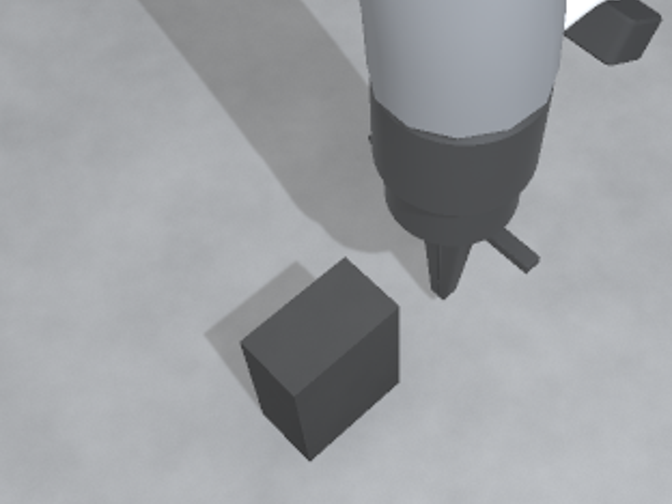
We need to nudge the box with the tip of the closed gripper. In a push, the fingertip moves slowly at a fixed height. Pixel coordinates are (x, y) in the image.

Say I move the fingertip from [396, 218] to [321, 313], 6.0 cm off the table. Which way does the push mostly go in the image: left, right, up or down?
down

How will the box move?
It slides, and turns counterclockwise by about 10° (seen from above).
